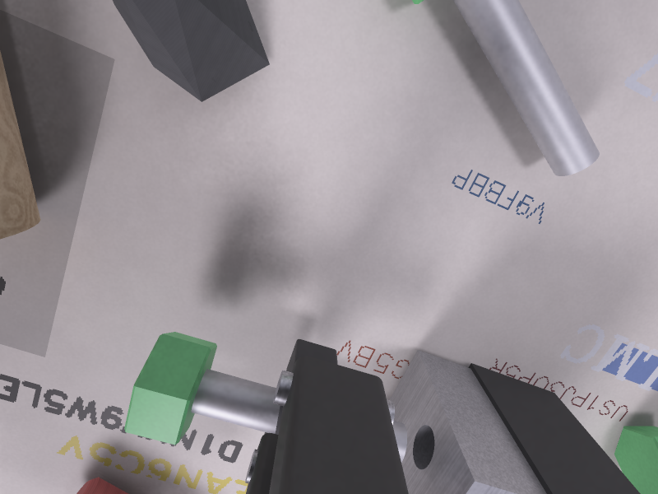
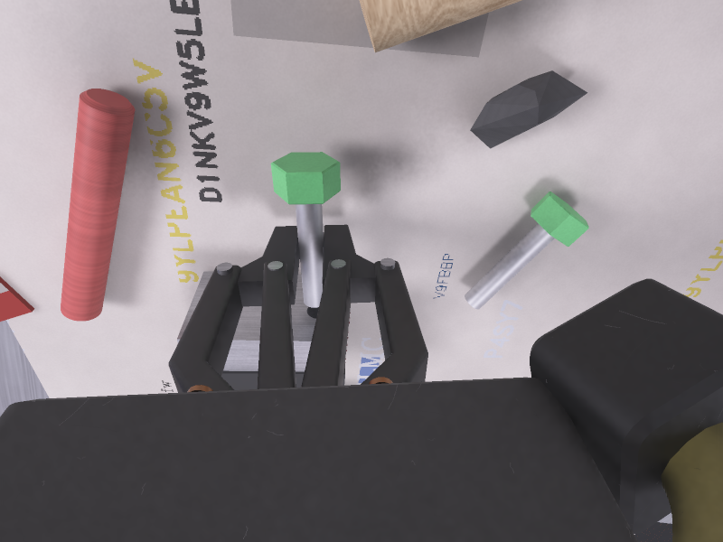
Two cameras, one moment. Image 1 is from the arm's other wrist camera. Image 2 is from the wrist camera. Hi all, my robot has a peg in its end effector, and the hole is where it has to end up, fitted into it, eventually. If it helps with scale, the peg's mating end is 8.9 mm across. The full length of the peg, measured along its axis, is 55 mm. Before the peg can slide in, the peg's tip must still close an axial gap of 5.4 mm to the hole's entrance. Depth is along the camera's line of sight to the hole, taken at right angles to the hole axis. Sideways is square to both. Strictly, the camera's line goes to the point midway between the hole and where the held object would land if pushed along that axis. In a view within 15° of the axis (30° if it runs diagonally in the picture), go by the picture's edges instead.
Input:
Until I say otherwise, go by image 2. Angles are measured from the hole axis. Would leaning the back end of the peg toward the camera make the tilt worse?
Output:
No

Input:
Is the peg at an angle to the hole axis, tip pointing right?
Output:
yes

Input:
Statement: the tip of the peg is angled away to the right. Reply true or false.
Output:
true

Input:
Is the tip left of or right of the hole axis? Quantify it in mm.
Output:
left, 1.4 mm

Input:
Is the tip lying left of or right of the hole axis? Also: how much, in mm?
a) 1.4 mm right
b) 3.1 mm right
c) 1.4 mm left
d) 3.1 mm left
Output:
c
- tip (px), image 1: [398, 444]
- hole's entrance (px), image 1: [423, 446]
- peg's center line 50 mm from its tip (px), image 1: [176, 383]
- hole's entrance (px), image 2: [318, 310]
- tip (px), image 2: [315, 300]
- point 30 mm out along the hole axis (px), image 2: [320, 247]
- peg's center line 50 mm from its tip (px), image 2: [306, 178]
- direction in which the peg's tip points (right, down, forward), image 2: [-0.01, 0.83, 0.56]
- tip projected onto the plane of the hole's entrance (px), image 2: [314, 310]
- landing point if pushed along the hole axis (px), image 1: [420, 451]

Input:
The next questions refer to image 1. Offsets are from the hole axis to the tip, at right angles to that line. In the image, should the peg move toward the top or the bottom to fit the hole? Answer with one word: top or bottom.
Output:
top

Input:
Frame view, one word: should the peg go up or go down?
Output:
up
